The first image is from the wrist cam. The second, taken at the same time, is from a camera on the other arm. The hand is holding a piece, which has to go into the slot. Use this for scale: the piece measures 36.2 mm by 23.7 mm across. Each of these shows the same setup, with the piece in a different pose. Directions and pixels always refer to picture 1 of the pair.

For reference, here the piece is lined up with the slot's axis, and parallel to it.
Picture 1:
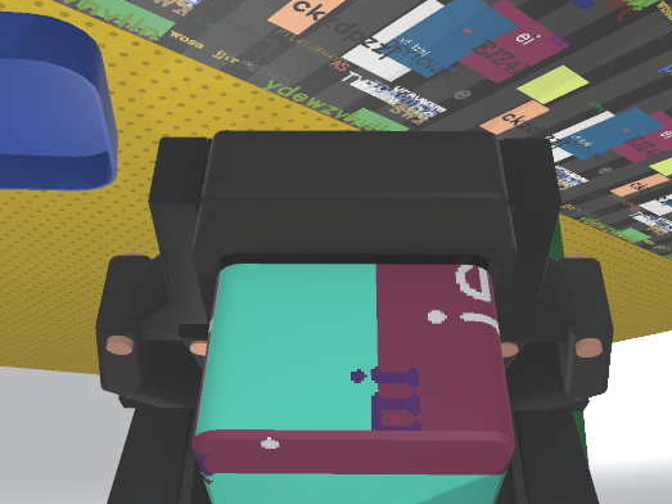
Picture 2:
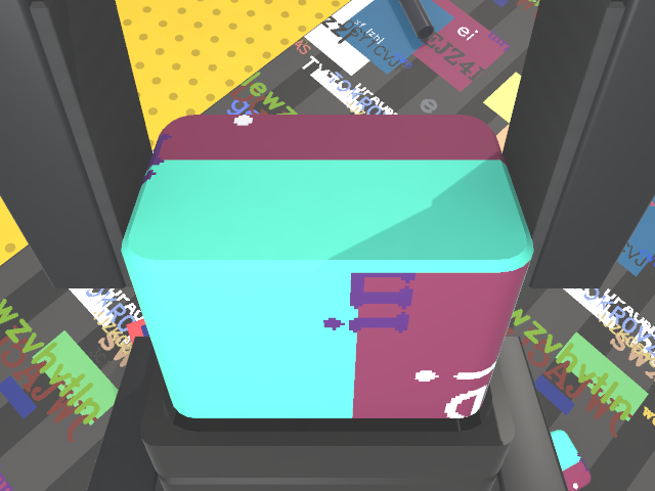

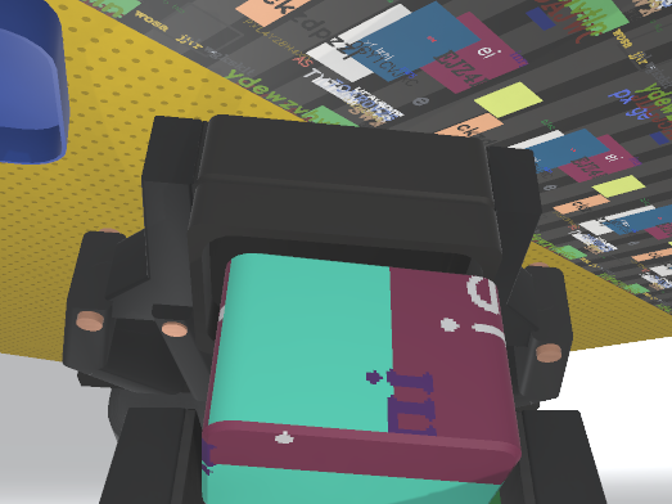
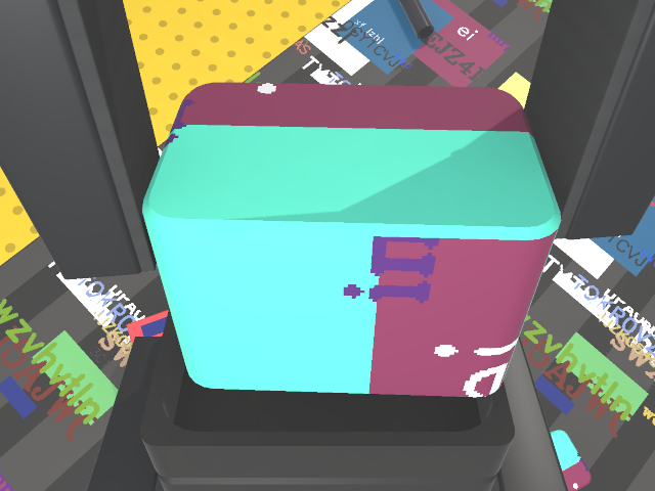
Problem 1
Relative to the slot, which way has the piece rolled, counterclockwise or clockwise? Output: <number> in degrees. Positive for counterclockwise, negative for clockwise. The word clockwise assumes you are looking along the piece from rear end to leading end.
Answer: -2.2
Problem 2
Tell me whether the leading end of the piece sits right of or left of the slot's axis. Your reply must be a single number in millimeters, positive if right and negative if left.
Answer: 2
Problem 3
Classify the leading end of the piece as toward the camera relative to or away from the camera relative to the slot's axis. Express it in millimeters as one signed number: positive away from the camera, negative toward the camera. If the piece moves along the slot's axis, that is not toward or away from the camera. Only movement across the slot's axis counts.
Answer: -1
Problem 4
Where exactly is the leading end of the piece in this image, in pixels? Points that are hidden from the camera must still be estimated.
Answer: (354, 316)
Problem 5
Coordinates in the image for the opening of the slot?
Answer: (337, 305)
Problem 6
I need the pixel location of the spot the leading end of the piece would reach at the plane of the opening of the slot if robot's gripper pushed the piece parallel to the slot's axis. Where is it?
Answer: (354, 299)
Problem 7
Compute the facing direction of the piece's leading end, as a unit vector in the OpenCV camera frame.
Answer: [0.01, -0.78, 0.63]
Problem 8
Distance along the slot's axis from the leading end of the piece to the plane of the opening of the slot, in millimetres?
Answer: 3 mm

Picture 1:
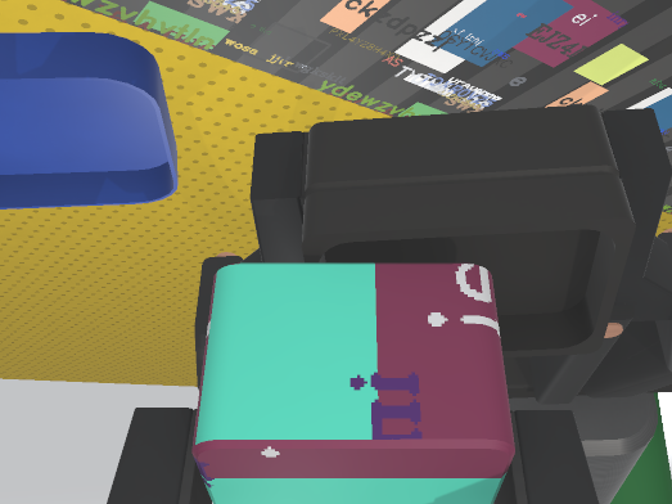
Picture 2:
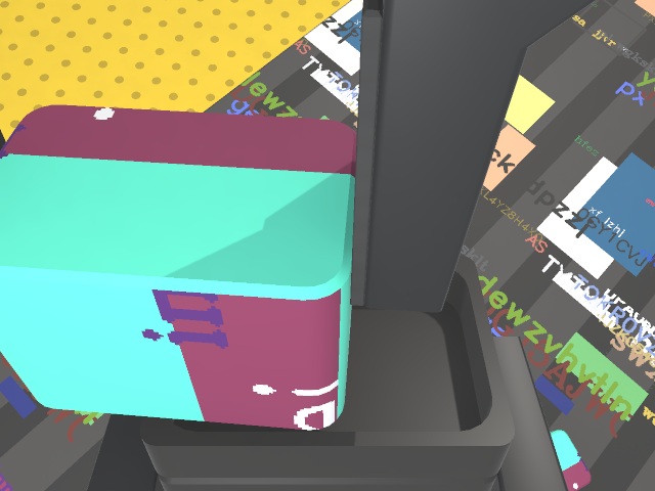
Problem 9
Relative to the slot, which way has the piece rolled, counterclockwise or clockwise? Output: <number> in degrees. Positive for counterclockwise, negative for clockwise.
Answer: -5.0
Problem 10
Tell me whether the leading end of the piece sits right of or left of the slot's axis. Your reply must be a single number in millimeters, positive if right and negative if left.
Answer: -15
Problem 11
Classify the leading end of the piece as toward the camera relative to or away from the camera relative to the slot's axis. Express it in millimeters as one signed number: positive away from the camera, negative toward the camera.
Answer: 0
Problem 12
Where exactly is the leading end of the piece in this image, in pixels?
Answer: (352, 311)
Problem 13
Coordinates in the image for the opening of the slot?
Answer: (463, 300)
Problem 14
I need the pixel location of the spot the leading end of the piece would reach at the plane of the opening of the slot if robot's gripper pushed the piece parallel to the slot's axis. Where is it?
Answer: (352, 305)
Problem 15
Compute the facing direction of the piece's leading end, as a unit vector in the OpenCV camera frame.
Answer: [0.00, -0.82, 0.58]
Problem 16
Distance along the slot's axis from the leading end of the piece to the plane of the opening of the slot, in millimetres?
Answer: 1 mm

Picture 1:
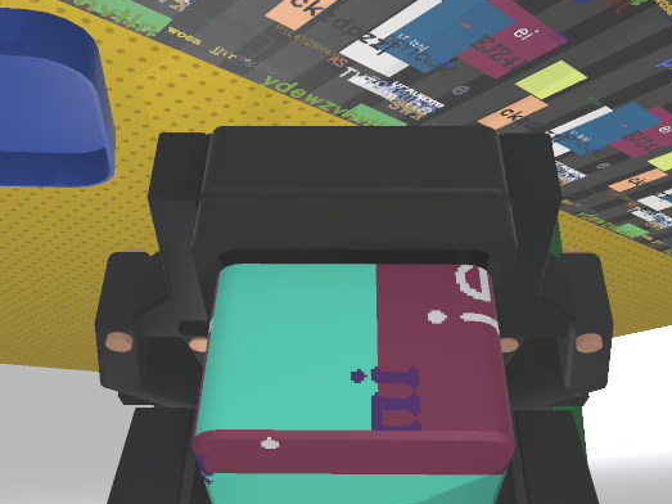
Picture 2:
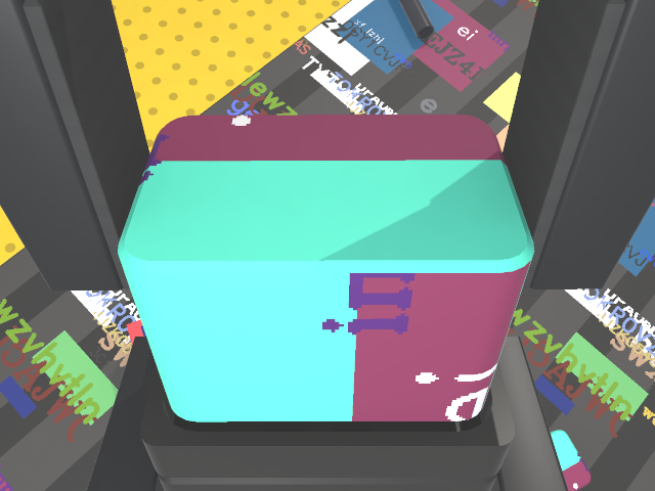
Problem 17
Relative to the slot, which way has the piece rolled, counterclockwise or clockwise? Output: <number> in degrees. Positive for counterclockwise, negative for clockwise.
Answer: 0.0
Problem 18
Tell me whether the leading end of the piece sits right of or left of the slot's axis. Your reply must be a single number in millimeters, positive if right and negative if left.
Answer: 0
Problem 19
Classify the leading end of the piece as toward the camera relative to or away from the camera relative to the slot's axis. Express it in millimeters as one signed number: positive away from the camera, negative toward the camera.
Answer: 1
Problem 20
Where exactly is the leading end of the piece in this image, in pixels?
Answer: (354, 316)
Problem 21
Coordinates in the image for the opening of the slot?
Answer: (354, 310)
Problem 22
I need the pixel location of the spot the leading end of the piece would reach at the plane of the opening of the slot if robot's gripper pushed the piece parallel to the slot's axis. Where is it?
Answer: (354, 313)
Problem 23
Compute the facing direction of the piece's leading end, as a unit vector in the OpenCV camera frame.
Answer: [0.01, -0.78, 0.63]
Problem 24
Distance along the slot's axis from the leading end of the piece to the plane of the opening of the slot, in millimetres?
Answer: 0 mm

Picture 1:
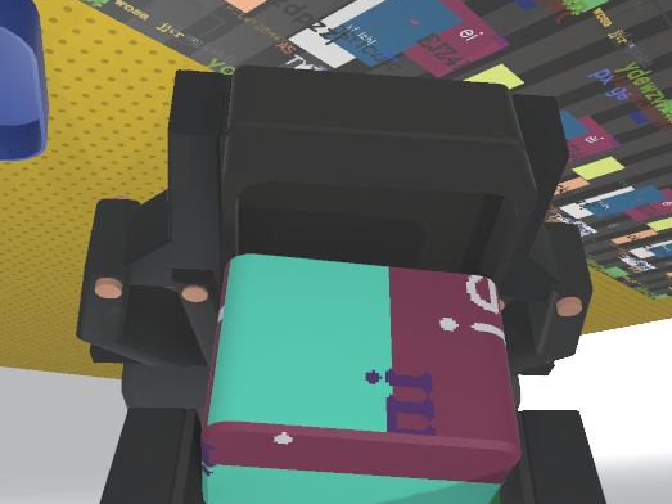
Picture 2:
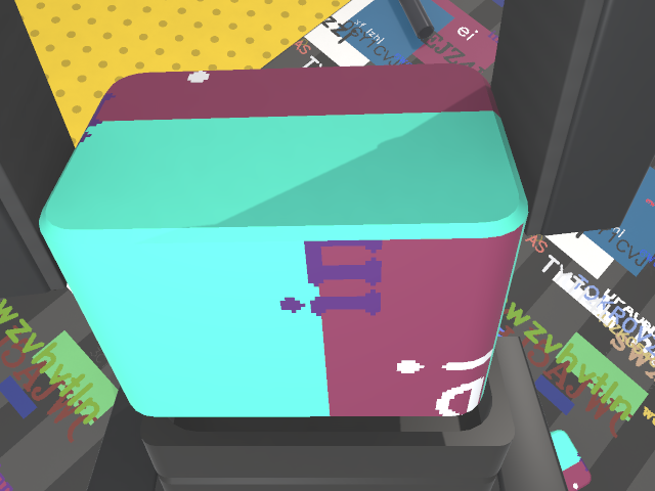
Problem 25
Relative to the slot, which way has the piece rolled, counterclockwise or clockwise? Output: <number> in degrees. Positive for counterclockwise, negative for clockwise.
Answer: -1.4
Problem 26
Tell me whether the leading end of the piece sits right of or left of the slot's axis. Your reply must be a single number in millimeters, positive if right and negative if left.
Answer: -3
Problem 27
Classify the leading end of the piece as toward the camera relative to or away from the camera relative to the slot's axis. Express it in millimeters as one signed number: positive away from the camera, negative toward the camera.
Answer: 4
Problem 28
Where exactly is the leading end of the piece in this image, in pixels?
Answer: (354, 316)
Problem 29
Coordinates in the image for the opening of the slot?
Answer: (370, 254)
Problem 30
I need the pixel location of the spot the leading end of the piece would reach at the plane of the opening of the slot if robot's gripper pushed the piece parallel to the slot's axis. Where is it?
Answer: (352, 272)
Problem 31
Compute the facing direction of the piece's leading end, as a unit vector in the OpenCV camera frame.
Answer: [0.01, -0.78, 0.63]
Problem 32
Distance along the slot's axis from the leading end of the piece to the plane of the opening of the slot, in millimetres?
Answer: 8 mm

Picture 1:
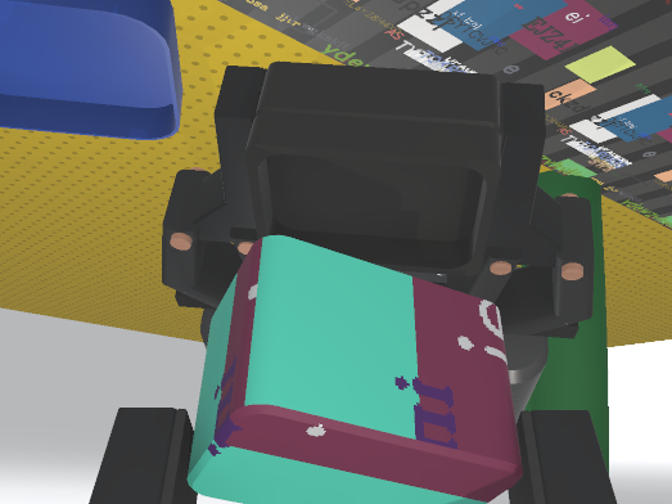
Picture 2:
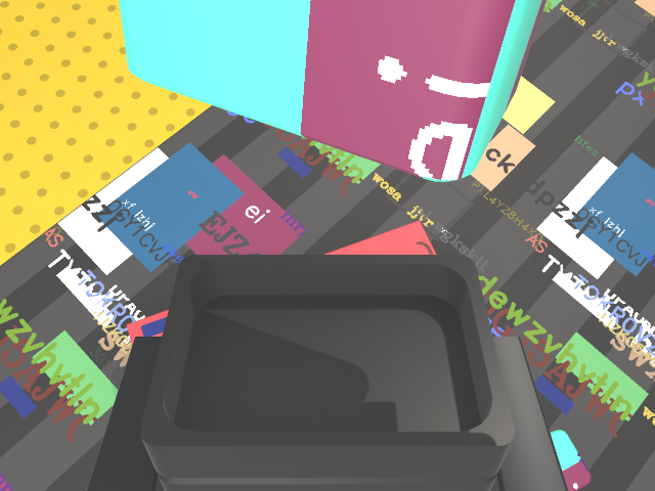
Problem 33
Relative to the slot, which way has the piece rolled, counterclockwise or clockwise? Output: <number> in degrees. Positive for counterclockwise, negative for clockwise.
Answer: -25.4
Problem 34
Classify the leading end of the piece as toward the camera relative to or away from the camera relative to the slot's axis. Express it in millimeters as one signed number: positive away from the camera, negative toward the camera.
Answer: -11
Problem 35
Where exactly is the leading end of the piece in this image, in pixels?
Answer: (353, 316)
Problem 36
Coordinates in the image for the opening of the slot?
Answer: (370, 215)
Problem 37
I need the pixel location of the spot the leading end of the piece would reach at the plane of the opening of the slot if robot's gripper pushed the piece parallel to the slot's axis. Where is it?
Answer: (371, 169)
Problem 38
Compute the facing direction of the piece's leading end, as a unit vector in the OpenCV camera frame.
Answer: [0.01, -0.78, 0.63]
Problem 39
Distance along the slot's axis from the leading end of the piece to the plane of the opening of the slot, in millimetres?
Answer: 30 mm
